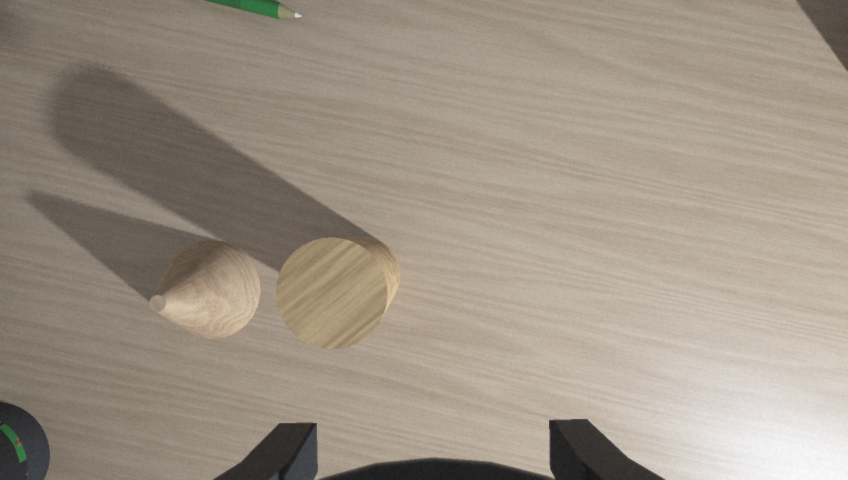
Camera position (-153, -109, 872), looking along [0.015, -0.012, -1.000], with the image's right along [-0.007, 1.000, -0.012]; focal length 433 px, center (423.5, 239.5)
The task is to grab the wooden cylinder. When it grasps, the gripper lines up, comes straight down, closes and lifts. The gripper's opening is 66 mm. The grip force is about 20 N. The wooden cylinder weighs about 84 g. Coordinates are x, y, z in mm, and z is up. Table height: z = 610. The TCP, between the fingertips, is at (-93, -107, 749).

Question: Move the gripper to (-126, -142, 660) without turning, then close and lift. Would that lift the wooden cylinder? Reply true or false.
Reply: true

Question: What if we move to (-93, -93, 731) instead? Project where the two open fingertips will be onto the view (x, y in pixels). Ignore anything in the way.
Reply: (373, 420) and (576, 418)

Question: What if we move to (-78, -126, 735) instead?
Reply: (268, 470) and (474, 468)

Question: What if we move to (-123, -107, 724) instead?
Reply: (336, 322) and (529, 319)

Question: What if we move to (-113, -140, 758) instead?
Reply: (185, 384) and (433, 380)
